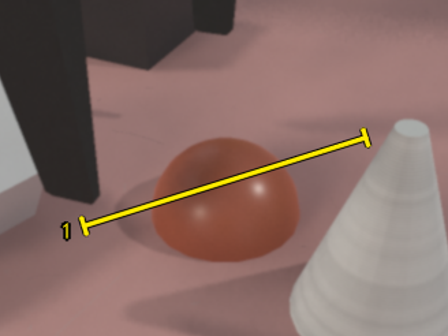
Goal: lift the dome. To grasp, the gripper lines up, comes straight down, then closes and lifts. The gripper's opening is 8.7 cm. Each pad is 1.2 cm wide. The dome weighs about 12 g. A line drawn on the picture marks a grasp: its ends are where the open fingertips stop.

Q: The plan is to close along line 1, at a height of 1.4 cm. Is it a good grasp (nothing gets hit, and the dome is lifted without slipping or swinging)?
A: No.
